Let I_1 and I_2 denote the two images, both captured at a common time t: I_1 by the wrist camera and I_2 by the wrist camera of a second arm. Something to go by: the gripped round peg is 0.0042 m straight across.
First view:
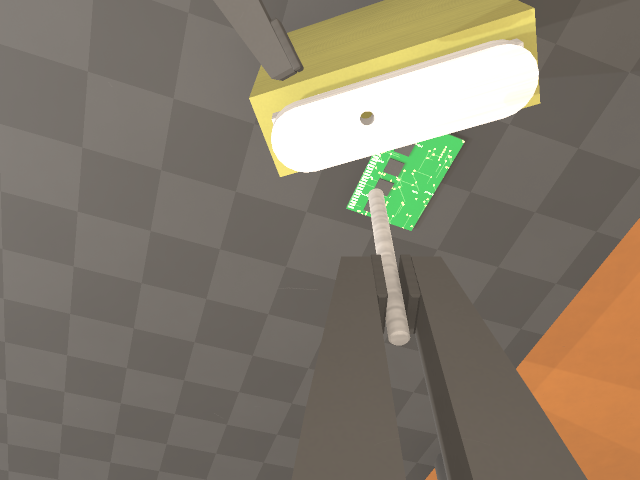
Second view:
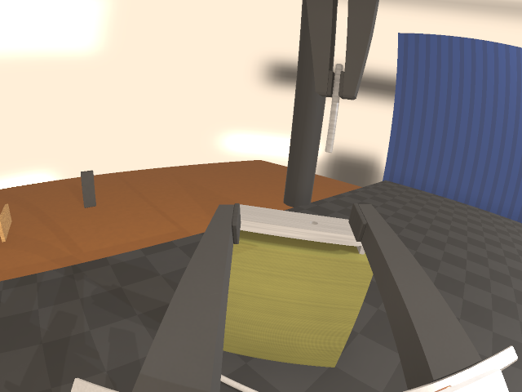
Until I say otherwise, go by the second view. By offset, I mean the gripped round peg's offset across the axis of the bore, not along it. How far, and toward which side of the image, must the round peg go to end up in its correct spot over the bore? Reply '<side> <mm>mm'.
left 2mm

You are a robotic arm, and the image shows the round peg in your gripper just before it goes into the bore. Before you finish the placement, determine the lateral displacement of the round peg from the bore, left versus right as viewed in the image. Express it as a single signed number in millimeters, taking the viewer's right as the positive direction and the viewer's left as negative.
+2 mm

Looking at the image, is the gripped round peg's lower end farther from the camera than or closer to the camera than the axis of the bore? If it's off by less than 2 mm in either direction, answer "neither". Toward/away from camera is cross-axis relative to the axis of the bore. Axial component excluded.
Farther

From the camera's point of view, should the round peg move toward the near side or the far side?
Toward the near side.

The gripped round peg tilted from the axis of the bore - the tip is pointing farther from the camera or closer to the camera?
Closer

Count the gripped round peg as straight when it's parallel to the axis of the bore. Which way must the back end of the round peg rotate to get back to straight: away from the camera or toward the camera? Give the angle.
Toward the camera, 4°
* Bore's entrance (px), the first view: (367, 118)
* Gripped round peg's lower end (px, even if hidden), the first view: (375, 194)
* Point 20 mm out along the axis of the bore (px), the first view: (372, 142)
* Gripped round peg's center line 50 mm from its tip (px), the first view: (399, 336)
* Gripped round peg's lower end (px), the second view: (328, 152)
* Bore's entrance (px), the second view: (313, 222)
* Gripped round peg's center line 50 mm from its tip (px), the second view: (339, 66)
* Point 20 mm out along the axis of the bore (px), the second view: (319, 188)
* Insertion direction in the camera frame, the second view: [-0.09, 0.95, 0.29]
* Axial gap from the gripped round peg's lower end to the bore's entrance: 40 mm
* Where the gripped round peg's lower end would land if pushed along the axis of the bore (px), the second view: (317, 219)
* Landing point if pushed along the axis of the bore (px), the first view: (364, 138)

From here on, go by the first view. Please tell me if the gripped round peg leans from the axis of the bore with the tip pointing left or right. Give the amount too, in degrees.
Right, 1°
